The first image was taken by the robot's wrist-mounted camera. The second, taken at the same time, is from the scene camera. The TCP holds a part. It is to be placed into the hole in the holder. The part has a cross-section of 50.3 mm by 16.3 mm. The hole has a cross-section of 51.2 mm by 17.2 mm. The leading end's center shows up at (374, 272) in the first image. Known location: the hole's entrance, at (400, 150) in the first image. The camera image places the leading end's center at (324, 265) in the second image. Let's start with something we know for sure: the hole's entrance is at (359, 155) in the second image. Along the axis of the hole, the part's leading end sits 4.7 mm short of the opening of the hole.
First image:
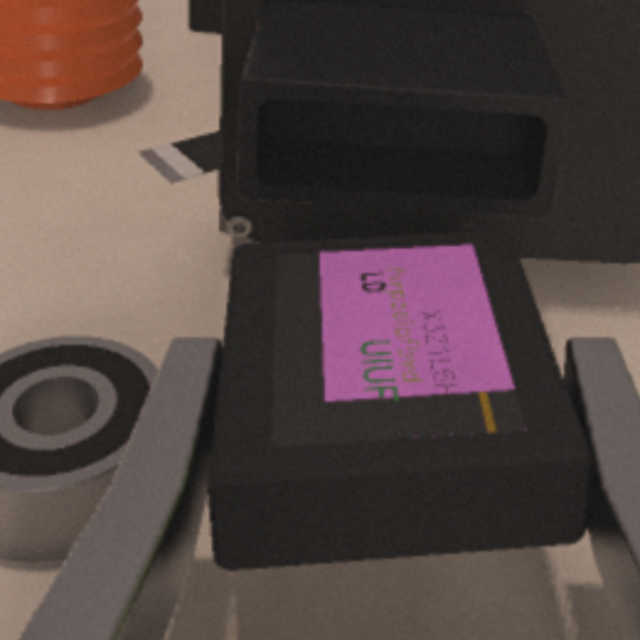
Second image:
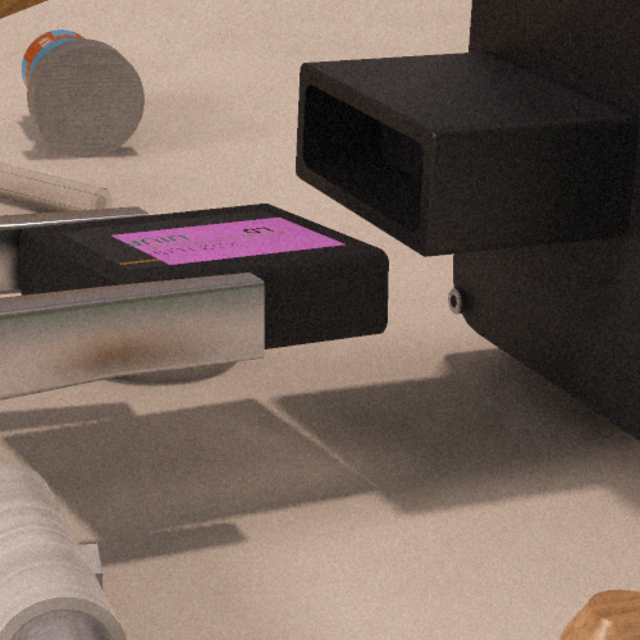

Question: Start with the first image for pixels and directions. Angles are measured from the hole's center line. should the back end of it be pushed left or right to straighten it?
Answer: left
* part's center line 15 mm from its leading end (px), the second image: (256, 273)
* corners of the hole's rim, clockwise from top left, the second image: (305, 81), (424, 145), (418, 236), (302, 164)
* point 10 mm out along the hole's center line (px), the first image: (402, 178)
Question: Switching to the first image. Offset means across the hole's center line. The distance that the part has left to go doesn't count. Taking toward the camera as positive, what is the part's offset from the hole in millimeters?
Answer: -22.2 mm
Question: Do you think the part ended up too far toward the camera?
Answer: No
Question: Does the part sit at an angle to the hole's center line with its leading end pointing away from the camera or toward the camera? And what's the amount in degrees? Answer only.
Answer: 0 degrees
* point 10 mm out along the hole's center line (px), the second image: (312, 159)
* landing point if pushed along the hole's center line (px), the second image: (346, 263)
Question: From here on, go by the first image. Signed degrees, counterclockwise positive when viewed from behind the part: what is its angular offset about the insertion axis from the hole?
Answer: +5
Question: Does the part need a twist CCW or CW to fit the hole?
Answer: It needs a 5° twist CW.
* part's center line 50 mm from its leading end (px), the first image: (400, 489)
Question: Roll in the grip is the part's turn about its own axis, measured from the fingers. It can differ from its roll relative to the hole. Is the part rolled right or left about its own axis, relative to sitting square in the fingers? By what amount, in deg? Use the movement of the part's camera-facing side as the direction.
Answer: 0 degrees
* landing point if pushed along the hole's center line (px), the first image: (374, 257)
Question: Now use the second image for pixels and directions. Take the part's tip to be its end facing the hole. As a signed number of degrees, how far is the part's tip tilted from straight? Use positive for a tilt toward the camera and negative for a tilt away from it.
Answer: -4°
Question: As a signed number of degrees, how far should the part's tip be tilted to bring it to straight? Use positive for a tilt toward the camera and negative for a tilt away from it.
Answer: +4°
